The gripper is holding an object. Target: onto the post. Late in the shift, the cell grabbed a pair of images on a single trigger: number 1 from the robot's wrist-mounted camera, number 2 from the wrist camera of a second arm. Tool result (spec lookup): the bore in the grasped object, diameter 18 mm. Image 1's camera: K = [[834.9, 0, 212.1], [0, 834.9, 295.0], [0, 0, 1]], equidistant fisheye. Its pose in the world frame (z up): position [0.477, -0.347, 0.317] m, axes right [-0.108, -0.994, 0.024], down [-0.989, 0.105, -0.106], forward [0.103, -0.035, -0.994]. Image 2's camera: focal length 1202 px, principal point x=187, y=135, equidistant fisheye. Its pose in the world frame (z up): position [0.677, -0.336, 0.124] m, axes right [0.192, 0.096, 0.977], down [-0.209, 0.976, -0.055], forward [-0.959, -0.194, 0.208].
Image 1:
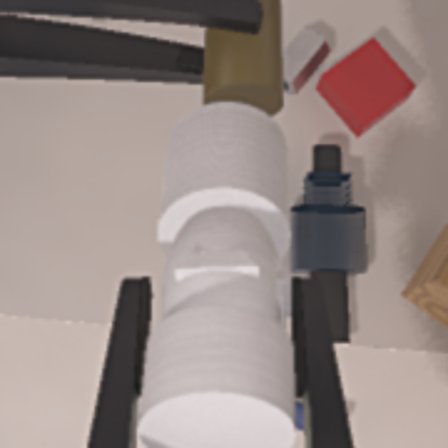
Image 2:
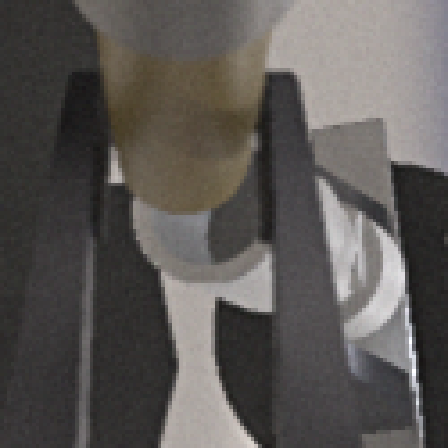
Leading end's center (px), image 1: x=227, y=148
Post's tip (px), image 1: x=243, y=103
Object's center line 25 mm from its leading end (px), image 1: x=224, y=241
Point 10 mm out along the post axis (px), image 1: x=242, y=146
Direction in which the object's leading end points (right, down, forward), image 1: [0.03, -0.77, 0.64]
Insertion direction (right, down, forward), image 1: [0.02, -0.96, 0.28]
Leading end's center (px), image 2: x=209, y=199
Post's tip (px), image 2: x=183, y=151
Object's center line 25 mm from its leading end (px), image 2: x=272, y=236
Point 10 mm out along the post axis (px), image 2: x=183, y=174
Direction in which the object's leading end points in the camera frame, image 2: [-0.40, -0.28, -0.87]
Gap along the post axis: 12.3 mm
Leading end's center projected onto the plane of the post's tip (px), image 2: x=212, y=172
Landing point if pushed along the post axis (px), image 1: x=228, y=94

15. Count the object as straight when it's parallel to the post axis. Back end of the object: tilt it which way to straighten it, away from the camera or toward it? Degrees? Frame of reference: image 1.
Away from the camera, 24°

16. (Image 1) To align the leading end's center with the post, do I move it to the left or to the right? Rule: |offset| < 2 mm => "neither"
Right

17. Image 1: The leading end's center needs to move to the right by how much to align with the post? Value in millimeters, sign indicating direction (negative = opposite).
3.1

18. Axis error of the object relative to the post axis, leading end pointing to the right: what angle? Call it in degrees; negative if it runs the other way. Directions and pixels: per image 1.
0

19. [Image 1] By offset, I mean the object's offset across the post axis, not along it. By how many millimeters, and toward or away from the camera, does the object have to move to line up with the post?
3.4 mm away from the camera.

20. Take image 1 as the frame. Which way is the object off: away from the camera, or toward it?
toward
